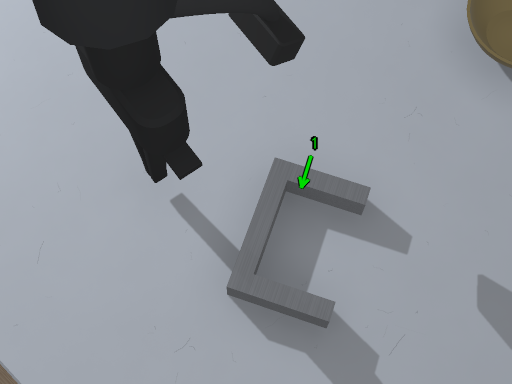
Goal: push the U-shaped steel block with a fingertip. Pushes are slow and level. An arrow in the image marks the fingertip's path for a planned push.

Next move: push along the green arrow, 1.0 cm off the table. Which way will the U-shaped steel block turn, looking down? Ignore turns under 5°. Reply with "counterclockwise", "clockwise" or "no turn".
no turn

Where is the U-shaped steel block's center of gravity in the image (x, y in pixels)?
[286, 236]
